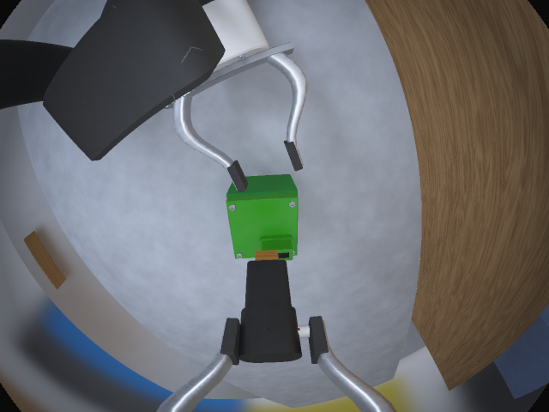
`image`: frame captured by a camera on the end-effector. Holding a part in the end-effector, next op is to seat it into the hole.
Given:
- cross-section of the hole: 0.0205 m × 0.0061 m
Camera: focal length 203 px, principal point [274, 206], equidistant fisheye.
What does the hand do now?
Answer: Swing the part's back end 4 deg toward the camera, pivoting on its tip. Move the part 9.0 mm right and 12.0 mm away from the camera. Then push it straight in.
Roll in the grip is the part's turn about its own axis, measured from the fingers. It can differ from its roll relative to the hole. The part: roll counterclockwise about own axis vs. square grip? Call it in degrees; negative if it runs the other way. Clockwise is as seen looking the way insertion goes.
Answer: -2
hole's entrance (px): [277, 255]
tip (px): [266, 252]
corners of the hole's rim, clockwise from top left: [265, 253], [289, 252], [289, 257], [266, 259]
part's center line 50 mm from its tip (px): [268, 302]
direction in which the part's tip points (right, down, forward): [-0.05, -0.47, 0.88]
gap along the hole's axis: 9.2 mm
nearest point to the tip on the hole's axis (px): [278, 262]
